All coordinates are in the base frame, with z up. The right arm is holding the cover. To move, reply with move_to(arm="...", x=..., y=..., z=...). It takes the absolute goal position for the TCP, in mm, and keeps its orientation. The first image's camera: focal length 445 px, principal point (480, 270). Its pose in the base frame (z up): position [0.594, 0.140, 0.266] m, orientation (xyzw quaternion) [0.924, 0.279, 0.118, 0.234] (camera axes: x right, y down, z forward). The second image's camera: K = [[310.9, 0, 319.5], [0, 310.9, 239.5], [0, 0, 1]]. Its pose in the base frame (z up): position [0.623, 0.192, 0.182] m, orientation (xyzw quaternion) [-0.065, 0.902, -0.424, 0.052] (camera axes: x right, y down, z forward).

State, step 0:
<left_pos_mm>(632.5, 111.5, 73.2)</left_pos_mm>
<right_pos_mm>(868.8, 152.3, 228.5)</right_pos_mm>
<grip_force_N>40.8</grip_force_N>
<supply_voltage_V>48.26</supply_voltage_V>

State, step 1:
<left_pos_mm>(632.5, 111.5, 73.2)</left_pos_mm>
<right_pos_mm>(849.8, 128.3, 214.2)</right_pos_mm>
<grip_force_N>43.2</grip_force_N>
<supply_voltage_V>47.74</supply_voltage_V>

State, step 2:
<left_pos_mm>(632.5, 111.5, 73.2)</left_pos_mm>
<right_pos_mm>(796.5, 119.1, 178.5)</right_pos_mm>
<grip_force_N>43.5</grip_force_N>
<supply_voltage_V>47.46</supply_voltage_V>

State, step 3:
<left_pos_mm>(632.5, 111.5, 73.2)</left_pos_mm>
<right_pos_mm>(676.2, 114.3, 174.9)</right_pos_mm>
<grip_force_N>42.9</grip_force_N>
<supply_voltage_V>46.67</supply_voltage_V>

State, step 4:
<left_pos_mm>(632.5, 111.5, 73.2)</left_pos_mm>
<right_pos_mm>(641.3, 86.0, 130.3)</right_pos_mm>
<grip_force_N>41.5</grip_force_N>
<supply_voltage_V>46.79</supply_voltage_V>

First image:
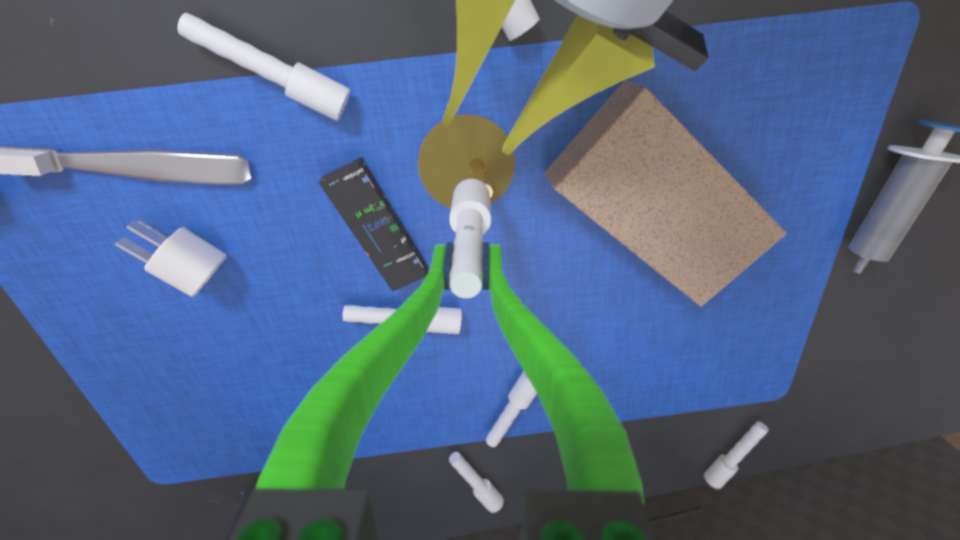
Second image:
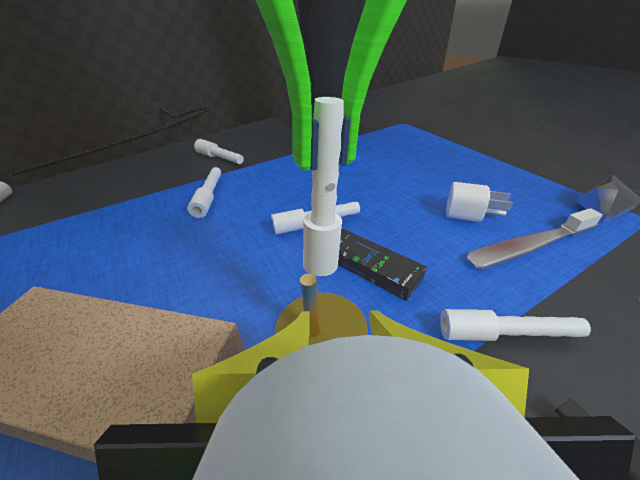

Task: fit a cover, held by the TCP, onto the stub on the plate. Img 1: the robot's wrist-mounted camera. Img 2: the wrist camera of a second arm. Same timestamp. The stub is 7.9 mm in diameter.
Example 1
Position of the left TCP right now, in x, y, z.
(632.5, 111.5, 73.2)

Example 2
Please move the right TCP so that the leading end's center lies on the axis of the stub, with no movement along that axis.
move_to(arm="right", x=647.0, y=88.3, z=130.3)

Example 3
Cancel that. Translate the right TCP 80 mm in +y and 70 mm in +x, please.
move_to(arm="right", x=711.3, y=166.0, z=130.3)
